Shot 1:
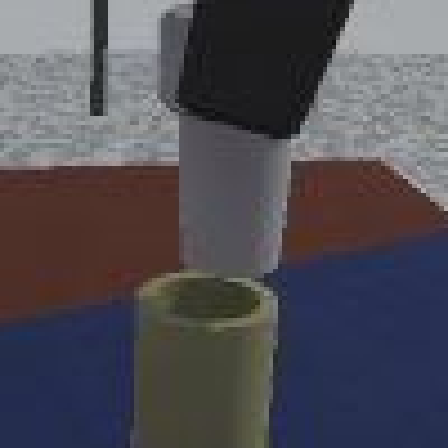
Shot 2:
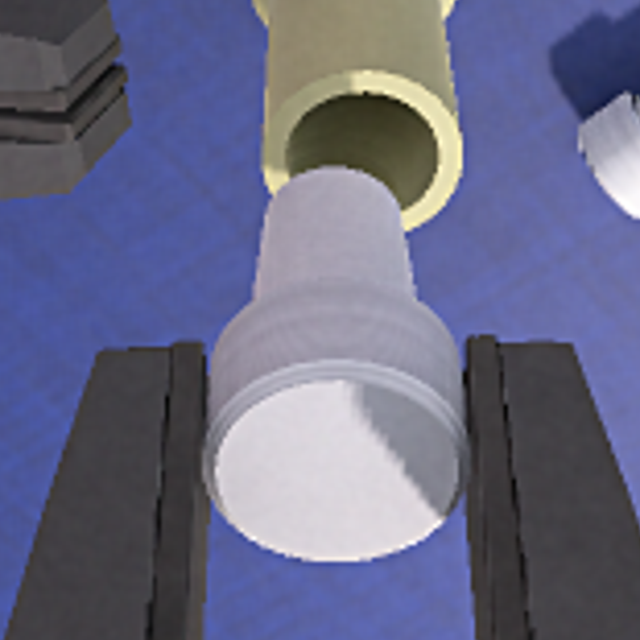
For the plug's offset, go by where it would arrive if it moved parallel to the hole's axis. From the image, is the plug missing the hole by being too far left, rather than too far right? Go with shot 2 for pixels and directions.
Yes
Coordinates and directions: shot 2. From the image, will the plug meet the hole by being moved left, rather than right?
No
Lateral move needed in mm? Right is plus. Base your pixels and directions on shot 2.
3 mm
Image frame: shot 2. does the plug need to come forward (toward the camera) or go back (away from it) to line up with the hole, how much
forward, 3 mm
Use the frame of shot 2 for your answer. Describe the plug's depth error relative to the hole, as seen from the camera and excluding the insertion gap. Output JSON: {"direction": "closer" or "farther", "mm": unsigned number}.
{"direction": "farther", "mm": 3}
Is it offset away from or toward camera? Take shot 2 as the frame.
Away
